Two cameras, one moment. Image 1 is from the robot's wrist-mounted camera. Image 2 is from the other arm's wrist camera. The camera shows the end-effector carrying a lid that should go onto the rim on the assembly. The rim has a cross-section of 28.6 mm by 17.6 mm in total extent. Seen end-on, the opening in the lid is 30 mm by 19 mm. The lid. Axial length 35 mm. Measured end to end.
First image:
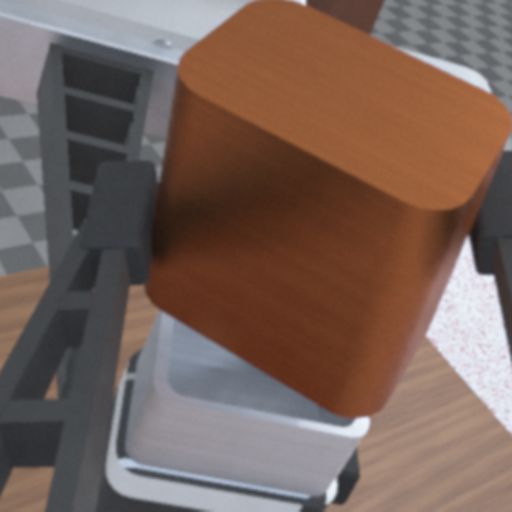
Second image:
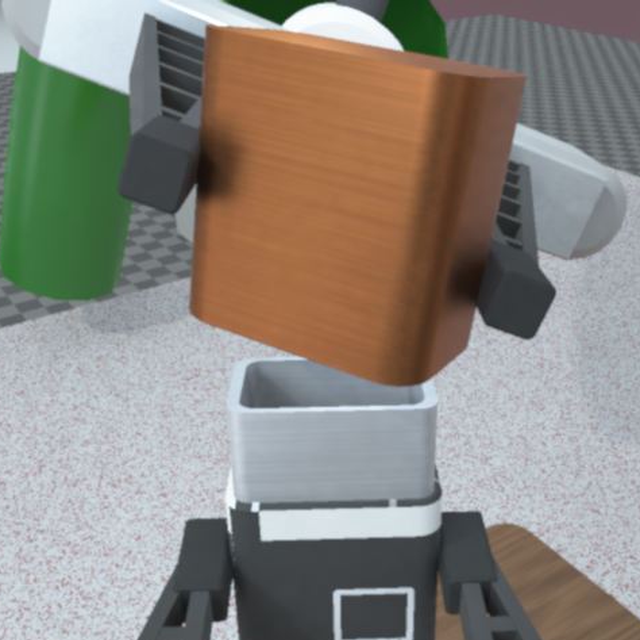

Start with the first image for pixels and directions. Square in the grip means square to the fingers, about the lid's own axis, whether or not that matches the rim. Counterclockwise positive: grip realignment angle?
+29.4°

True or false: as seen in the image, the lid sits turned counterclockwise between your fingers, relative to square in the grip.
False

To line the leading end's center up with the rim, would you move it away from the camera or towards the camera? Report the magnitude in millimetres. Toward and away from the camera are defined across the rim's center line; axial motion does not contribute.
2.4 mm towards

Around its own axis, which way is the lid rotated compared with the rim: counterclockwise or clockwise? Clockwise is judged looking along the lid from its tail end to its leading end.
clockwise

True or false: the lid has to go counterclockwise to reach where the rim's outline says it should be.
True.

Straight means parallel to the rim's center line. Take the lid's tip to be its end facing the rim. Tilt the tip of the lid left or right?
Left

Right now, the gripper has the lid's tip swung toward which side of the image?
Right

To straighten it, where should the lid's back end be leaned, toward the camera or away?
It should be leaned away from the camera.

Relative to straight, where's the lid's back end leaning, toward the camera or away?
It's leaning toward the camera.

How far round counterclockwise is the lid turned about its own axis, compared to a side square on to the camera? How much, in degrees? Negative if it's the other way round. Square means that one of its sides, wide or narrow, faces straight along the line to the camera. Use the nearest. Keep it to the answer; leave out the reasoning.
-16.8
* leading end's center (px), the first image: (289, 299)
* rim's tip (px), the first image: (264, 360)
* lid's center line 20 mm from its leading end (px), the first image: (321, 187)
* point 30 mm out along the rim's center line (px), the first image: (347, 203)
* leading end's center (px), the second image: (330, 327)
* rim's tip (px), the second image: (331, 381)
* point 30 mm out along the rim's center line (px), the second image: (327, 166)
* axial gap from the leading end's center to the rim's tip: 9.3 mm
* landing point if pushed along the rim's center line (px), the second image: (331, 389)
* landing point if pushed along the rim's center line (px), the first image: (265, 344)
